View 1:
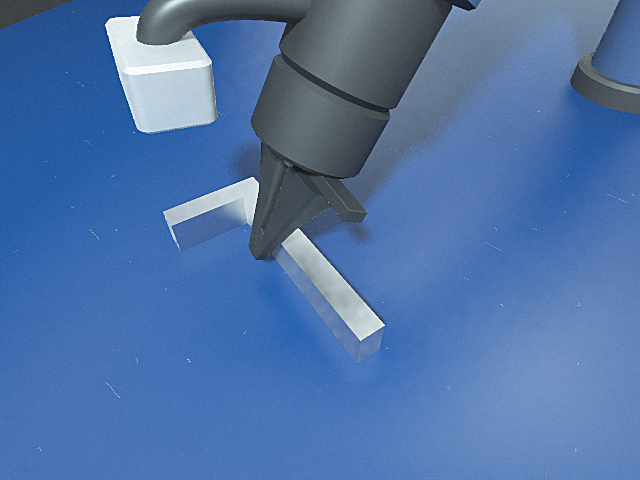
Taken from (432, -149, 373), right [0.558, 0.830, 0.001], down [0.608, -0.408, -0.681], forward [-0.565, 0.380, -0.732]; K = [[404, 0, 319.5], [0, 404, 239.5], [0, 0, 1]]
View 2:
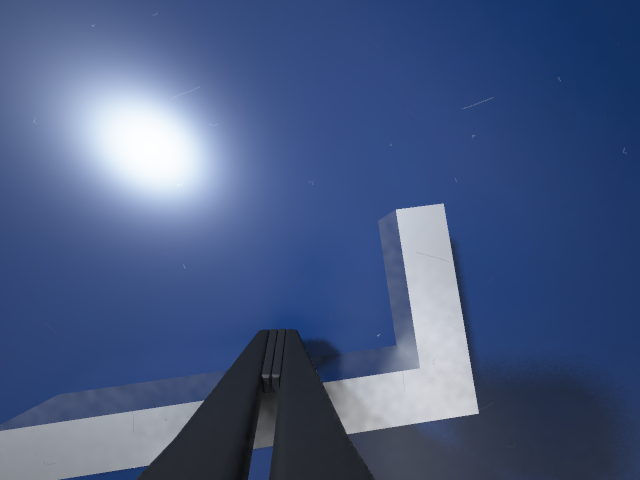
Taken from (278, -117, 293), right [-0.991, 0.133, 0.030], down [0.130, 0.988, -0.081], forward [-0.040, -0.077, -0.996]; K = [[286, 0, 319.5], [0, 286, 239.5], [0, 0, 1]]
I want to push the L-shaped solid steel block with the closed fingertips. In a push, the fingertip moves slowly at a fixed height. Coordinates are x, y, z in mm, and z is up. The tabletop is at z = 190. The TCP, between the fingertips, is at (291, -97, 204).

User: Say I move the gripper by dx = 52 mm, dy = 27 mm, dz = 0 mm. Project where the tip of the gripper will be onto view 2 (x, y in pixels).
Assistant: (108, 458)

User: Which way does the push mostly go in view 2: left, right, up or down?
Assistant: left

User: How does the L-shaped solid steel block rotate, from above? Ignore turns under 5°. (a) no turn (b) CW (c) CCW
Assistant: c
